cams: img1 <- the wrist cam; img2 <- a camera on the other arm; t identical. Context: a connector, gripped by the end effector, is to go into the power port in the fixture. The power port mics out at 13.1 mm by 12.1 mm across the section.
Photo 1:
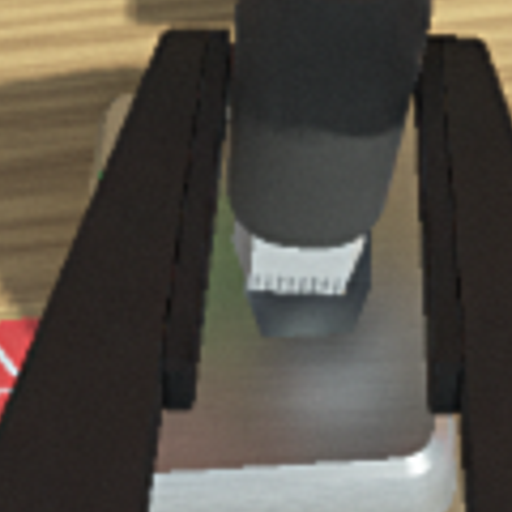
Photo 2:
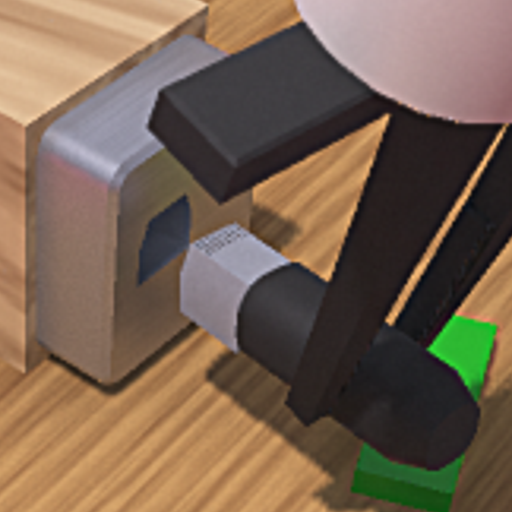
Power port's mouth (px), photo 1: (308, 277)
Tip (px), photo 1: (298, 234)
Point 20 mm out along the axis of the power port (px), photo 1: (281, 177)
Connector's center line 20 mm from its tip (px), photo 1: (312, 141)
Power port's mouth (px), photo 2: (165, 237)
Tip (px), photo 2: (210, 264)
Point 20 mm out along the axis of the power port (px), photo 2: (267, 295)
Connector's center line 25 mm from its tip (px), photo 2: (321, 343)
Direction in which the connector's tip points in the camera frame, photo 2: [-0.65, -0.55, 0.53]
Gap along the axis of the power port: 9.0 mm
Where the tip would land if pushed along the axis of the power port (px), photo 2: (165, 238)
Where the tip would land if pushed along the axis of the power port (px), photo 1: (309, 276)
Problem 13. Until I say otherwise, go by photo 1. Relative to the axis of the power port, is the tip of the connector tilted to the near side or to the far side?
Far side
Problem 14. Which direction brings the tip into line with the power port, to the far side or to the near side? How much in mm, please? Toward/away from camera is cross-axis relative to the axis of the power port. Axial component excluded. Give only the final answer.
0.0 mm
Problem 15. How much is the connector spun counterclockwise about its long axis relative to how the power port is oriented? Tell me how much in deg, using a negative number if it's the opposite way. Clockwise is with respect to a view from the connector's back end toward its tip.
-2
